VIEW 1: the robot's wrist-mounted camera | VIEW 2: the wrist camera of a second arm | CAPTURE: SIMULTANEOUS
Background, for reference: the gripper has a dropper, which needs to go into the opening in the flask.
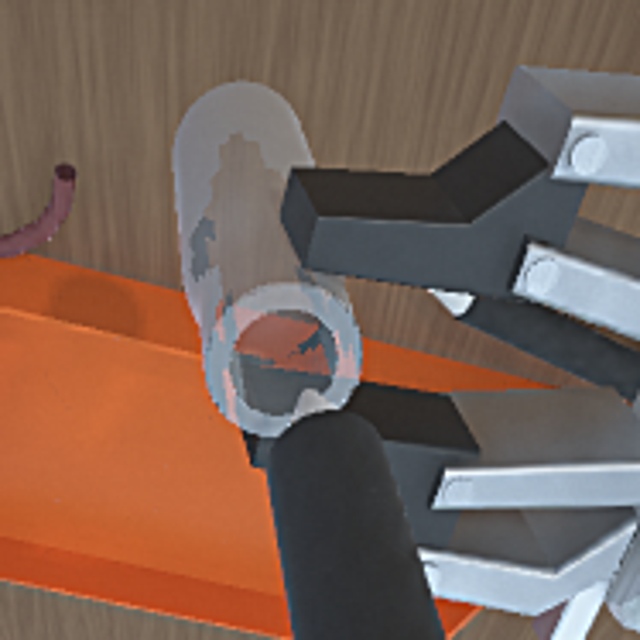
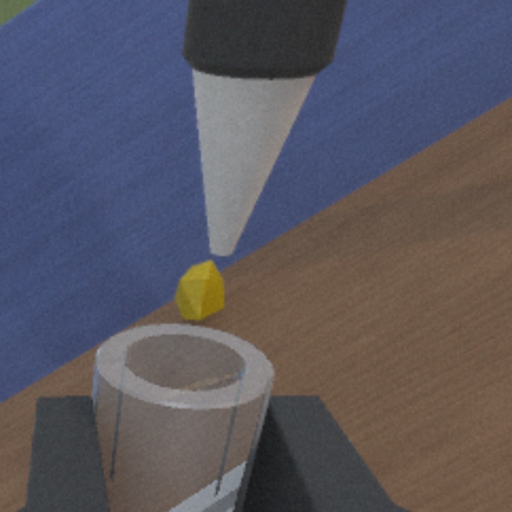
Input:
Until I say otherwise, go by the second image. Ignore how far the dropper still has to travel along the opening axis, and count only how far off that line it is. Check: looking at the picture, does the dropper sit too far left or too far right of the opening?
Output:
Too far right

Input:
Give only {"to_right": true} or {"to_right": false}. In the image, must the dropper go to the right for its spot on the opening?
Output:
{"to_right": false}

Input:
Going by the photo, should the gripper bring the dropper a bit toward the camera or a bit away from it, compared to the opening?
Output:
A bit away from the camera, 1 mm.
